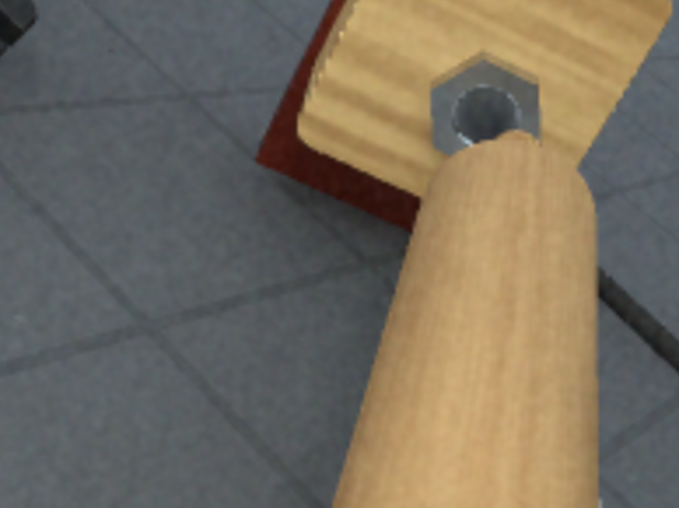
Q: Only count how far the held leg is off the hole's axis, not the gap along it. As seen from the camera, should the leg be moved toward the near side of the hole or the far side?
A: far
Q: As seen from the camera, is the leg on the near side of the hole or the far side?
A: near
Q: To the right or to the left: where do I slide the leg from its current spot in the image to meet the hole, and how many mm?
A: To the left, 5.0 mm
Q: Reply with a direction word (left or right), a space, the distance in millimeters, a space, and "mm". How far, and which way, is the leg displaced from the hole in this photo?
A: right 5.0 mm
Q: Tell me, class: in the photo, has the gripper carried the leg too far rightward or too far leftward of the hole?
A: It has carried it too far rightward.
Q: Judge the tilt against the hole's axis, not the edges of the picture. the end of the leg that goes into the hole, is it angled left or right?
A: right
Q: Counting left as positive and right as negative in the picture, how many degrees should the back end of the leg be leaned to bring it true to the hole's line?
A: -5°
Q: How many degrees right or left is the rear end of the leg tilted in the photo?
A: 5° left.
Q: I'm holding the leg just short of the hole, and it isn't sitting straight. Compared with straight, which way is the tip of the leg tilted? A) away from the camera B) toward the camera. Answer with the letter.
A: A
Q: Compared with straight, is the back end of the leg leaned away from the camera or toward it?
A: Toward the camera
